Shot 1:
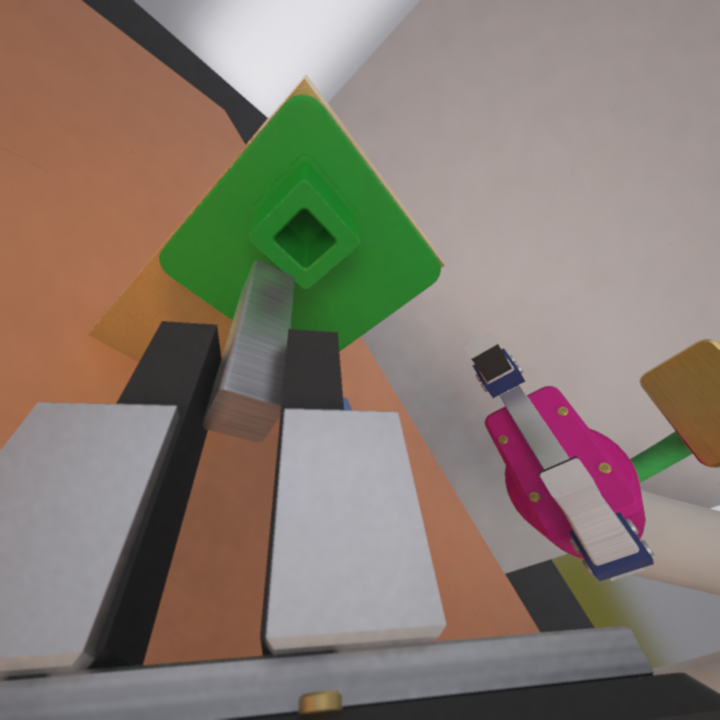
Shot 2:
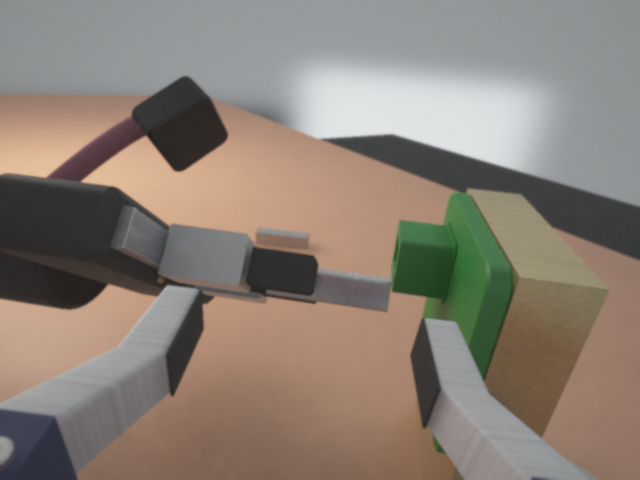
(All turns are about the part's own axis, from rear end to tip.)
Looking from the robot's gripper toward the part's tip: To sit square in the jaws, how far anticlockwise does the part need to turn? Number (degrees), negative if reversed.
22.4

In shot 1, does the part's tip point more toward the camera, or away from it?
Away
